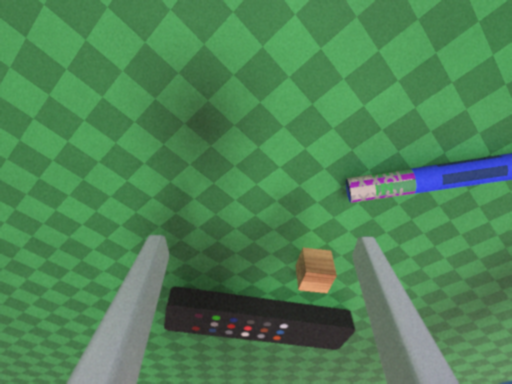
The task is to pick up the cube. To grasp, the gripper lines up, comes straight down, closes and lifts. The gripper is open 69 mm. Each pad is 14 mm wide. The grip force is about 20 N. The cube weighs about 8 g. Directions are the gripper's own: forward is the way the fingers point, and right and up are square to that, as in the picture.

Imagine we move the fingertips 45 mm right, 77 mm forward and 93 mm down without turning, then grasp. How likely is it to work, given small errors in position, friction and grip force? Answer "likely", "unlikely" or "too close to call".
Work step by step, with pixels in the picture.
Open fingertips: [272, 248] and [364, 249]
Their height above the table: 11 mm
Way in: clear.
Between the pads: nothing. They close 5 mm to the side of it.
Answer: unlikely

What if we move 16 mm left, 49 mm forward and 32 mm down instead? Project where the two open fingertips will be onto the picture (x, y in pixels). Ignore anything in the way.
[168, 214] and [293, 215]

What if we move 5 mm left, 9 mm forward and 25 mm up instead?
[144, 175] and [349, 177]

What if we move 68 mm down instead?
[190, 334] and [326, 335]

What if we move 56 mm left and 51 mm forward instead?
[75, 165] and [215, 166]
